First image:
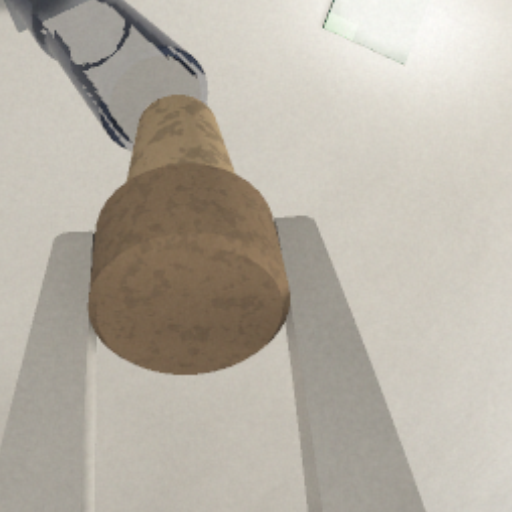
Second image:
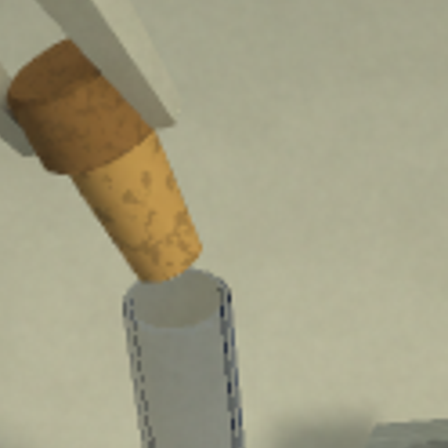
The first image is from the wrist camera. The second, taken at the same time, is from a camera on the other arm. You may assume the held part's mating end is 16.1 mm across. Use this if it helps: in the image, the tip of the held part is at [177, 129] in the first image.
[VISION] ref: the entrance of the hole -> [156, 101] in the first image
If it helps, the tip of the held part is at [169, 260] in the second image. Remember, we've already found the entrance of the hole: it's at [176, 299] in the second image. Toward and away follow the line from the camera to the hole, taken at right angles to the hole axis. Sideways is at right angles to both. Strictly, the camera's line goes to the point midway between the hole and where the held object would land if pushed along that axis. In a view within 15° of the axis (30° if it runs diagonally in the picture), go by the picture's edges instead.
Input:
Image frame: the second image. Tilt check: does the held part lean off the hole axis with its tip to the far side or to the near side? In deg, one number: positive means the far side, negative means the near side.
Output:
-8
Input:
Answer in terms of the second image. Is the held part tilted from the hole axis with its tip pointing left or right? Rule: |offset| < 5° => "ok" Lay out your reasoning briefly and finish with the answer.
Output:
Tip at [169, 260]
30 mm back along its center line: [92, 117]
If it were straight, that would be at [151, 111]
The difference has a component of 59.6 px left
At about 6.05 px/mm, that's 59.6 / 6.05 = 9.9 mm
Its tail end leans asin(9.9 / 30) = 19° that way, so its tip points right
So: Right
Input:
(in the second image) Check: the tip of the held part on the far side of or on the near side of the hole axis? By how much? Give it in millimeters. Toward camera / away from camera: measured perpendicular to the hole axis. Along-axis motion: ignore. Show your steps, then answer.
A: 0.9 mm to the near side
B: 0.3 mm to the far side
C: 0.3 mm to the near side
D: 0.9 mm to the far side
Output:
The second image: tip at [169, 260], hole at [176, 299]
The first image: tip at [177, 129], hole at [156, 101]
Let g be the gap along the axis, d the offset away from the second image's camera, and s the offset to the right in the second image
s ≈ -0.4 mm
In the second image it looks 6.8 mm out along the axis: 0.8 g + 0.61 d = 6.8
In the first image it looks 5.5 mm out along the axis: 0.52 g - 0.85 d + 0.09 s = 5.5
Solving: g = 9.2 mm, d = -0.9 mm
So: A
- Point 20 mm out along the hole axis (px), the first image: [205, 155]
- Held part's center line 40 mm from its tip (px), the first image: [189, 313]
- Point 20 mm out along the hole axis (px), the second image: [165, 206]
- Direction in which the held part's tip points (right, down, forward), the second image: [0.44, 0.74, 0.51]
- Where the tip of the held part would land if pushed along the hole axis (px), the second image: [174, 302]
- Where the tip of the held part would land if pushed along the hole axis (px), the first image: [156, 106]
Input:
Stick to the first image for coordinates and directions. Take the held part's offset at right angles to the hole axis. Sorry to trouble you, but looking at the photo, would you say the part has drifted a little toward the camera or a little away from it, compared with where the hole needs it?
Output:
away
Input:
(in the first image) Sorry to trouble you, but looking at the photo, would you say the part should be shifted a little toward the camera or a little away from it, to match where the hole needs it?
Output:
toward
